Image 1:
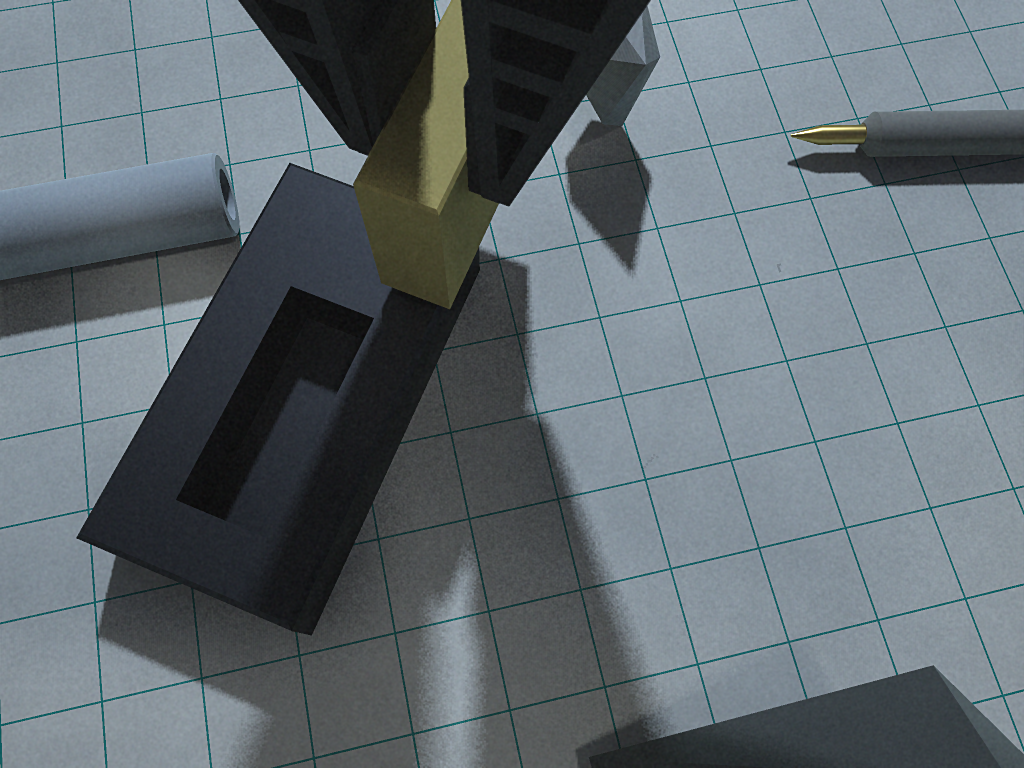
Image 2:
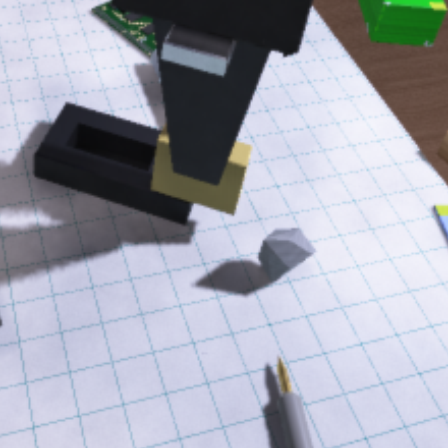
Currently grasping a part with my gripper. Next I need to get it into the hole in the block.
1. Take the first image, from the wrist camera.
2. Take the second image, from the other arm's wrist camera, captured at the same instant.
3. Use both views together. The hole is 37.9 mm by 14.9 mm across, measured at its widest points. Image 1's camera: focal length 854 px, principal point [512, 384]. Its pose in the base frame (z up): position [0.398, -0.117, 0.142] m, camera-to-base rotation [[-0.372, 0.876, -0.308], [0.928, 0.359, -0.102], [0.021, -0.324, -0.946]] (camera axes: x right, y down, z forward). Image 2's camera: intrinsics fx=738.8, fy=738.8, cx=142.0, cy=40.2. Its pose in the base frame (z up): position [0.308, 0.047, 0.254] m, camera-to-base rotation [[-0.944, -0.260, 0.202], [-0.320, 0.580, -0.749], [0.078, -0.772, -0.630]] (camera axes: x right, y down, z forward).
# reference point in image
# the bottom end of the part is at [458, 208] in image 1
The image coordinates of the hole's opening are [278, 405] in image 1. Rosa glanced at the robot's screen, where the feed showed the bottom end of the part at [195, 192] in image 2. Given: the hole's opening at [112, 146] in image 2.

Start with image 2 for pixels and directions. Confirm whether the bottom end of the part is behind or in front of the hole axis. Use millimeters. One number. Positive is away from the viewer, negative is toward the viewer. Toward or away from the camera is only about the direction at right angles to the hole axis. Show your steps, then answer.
Image 2: bottom at [195, 192], hole at [112, 146]
Image 1: bottom at [458, 208], hole at [278, 405]
Let g be the gap along the axis, d the offset away from image 2's camera, and s the offset to the right in image 2
s ≈ 37.5 mm
In image 2 it looks -16.2 mm out along the axis: 0.68 g + 0.73 d - 0.06 s = -16.2
In image 1 it looks 42.4 mm across the axis (right is positive): -0.65 d + 0.76 s = 42.4
Solving: g = 2.4 mm, d = -21.4 mm
Answer: -21.4

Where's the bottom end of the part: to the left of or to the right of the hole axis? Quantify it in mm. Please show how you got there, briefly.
Bottom at [195, 192], hole at [112, 146]
Gap along the axis ≈ 2.7 mm
Pushed straight in, it lands at [195, 196]
Its miss has a component of 88.8 px to the right
Scale that way ≈ 2.36 px/mm
Offset = 88.8 / 2.36 = 37.6 mm
Answer: right, 37.6 mm

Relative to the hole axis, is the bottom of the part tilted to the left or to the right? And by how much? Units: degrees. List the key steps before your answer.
Bottom at [195, 192]
10 mm back along its center line: [198, 176]
If it were straight, that would be at [198, 176]
The difference has a component of 0.0 px to the right
At about 2.51 px/mm, that's 0.0 / 2.51 = 0.0 mm
Its upper end leans asin(0.0 / 10) = 0° that way
Answer: 0°
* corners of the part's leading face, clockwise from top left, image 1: [467, 117], [527, 138], [448, 307], [385, 283]
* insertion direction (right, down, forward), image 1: [-0.02, 0.32, 0.95]
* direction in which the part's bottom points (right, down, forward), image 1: [-0.02, 0.32, 0.95]
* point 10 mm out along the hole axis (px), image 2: [113, 130]
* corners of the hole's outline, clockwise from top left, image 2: [78, 122], [158, 147], [147, 171], [64, 145]
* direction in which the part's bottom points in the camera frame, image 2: [-0.08, 0.77, 0.63]
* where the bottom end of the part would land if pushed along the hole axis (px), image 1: [459, 216]

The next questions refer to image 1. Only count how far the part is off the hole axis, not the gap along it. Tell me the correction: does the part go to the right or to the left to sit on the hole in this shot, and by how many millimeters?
To the left, 36.8 millimeters

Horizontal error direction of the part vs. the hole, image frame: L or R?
R
